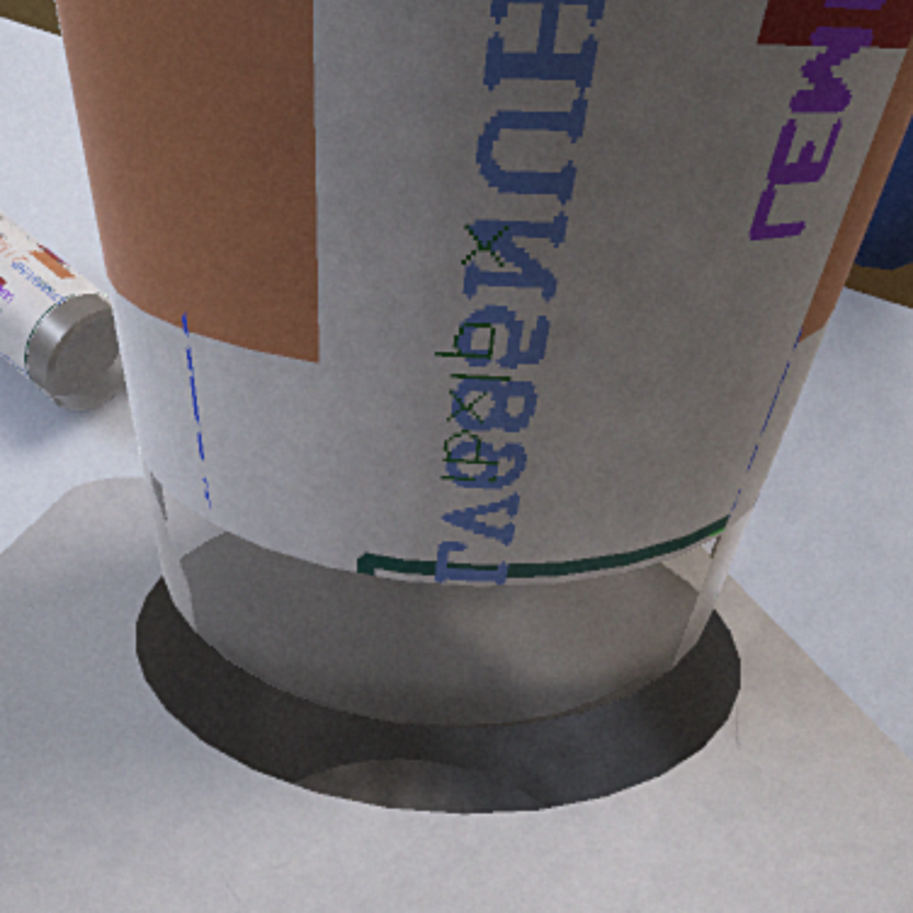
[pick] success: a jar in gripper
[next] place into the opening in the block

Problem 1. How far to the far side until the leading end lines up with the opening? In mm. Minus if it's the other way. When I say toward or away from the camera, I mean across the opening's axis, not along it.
-3

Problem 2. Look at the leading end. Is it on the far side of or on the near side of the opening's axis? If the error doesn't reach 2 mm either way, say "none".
far side

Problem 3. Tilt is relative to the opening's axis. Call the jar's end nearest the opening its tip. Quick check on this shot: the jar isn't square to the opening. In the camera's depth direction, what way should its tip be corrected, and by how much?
Toward the camera, 10°

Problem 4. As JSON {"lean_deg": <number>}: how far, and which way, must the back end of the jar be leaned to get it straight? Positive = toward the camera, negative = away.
{"lean_deg": -10}

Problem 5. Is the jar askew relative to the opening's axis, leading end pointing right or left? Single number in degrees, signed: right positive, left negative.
-1

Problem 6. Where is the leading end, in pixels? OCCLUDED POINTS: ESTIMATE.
(431, 540)

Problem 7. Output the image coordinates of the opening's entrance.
(430, 600)

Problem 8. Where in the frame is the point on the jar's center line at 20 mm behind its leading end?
(449, 342)

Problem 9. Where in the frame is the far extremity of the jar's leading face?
(439, 434)

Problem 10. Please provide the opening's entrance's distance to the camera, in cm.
7.2 cm

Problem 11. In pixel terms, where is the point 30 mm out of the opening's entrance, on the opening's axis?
(451, 277)

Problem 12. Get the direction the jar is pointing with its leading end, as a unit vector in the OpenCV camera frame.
[-0.02, 0.80, 0.60]

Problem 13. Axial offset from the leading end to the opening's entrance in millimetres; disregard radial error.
5 mm

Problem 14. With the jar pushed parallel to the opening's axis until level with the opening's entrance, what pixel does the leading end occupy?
(428, 587)
